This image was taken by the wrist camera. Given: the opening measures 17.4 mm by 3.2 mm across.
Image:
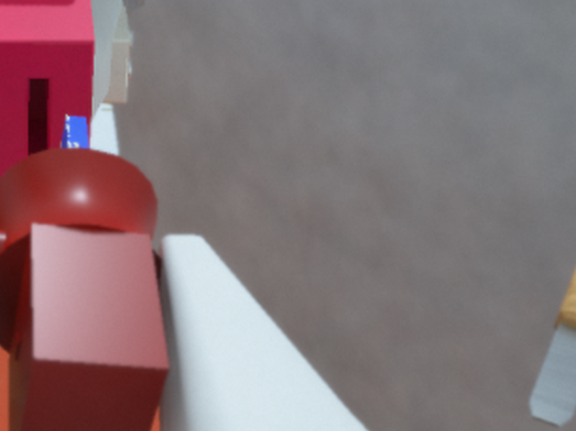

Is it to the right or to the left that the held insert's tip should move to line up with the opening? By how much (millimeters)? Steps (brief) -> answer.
Tip at (67, 160), opening at (38, 125)
Gap along the axis ≈ 15.8 mm
Pushed straight in, it lands at (63, 104)
Its miss has a component of 26.4 px to the right
Scale that way ≈ 6.1 px/mm
Offset = 26.4 / 6.1 = 4.3 mm
=> left, 4.3 mm
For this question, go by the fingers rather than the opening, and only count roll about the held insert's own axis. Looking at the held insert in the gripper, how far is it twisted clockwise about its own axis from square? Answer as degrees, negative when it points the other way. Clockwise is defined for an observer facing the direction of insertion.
7
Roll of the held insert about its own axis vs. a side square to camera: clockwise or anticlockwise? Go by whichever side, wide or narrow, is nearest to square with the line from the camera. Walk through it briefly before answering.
Across its tip, its midline runs from (58, 159) to (76, 161)
Square to the camera, that would run from (57, 161) to (76, 160)
So it's rolled about 11° clockwise
=> clockwise
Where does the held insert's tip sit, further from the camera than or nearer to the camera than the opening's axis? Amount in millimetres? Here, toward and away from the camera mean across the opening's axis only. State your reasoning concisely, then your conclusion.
Tip at (67, 160), opening at (38, 125)
Gap along the axis ≈ 15.8 mm
Pushed straight in, it lands at (63, 104)
Its miss has a component of 20.3 px nearer to the camera
Scale that way ≈ 5.09 px/mm
Offset = 20.3 / 5.09 = 4.0 mm
=> nearer, 4.0 mm
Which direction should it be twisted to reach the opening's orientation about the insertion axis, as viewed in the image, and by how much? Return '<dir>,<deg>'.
counterclockwise,7
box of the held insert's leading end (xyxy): [50, 115, 84, 203]
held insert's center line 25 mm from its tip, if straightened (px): (74, 269)
